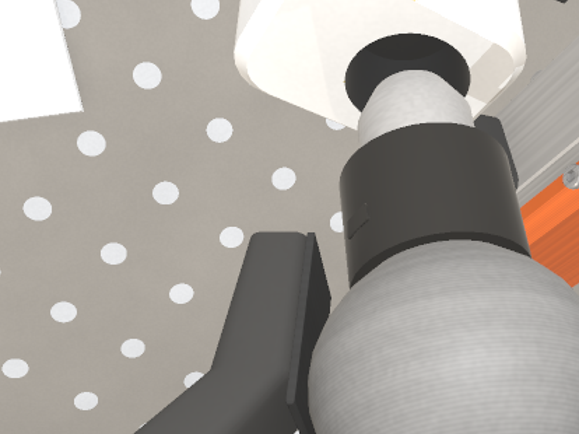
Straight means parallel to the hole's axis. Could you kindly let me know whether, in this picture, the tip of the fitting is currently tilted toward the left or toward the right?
The tip is tilted toward the left.
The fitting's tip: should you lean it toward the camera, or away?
away
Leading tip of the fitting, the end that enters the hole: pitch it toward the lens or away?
Away
